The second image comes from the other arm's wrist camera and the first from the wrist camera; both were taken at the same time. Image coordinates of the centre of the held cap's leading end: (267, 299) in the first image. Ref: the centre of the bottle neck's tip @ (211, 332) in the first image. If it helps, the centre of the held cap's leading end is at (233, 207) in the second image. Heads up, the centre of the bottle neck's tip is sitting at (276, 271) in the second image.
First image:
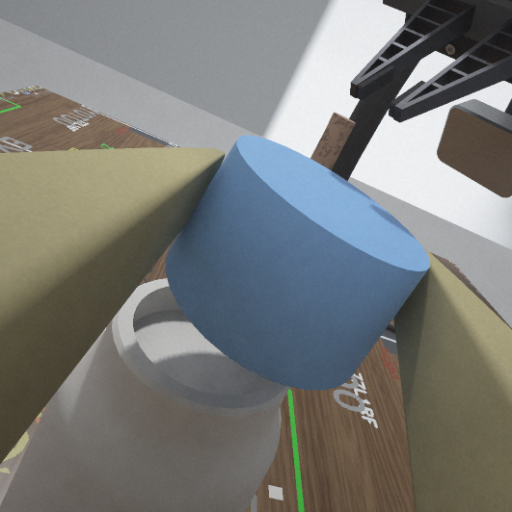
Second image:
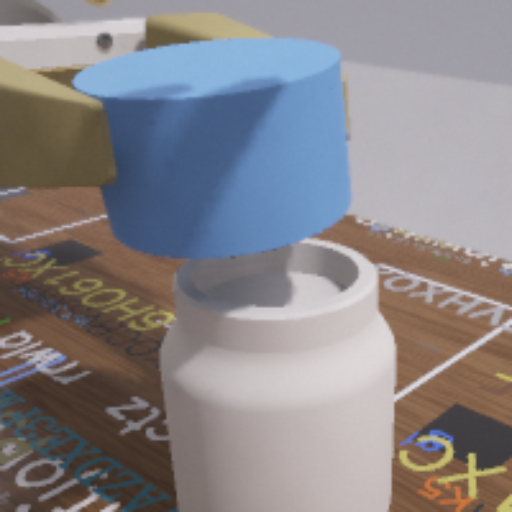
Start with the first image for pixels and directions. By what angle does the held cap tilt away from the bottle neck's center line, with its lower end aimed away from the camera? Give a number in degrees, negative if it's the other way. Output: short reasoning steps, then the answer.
If it were straight, the held cap would be seen about 62° from end-on
It's seen about 62° from end-on
Its back end leans 62 - 62 = 0°
=> 0

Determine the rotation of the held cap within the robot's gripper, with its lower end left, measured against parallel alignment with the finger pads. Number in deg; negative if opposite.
6

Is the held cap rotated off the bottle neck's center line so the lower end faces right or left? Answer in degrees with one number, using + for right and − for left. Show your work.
Lower end at (267, 299)
30 mm back along its center line: (331, 202)
If it were straight, that would be at (320, 196)
The difference has a component of 12.6 px right
At about 4.07 px/mm, that's 12.6 / 4.07 = 3.1 mm
Its back end leans asin(3.1 / 30) = 6° that way, so its lower end points left
=> -6

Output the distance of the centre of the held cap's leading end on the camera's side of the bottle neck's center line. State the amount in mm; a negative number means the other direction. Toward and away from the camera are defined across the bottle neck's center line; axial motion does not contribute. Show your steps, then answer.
The first image: lower end at (267, 299), bottle neck at (211, 332)
The second image: lower end at (233, 207), bottle neck at (276, 271)
Let g be the gap along the axis, d the offset away from the first image's camera, and s the offset to the right in the first image
s ≈ 8.8 mm
In the first image it looks 12.2 mm out along the axis: 0.83 g + 0.56 d - 0.02 s = 12.2
In the second image it looks 14.9 mm out along the axis: 0.92 g - 0.34 d - 0.19 s = 14.9
Solving: g = 16.9 mm, d = -3.0 mm
=> 3.0
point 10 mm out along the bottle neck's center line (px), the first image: (227, 301)
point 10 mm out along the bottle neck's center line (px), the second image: (274, 232)
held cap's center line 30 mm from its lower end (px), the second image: (211, 73)
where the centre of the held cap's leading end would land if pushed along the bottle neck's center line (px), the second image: (238, 275)
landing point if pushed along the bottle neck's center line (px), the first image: (238, 354)

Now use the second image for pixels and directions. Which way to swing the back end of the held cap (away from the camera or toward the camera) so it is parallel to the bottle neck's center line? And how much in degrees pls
away, 3 deg

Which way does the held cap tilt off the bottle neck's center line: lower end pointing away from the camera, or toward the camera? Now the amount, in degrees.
away, 3 deg
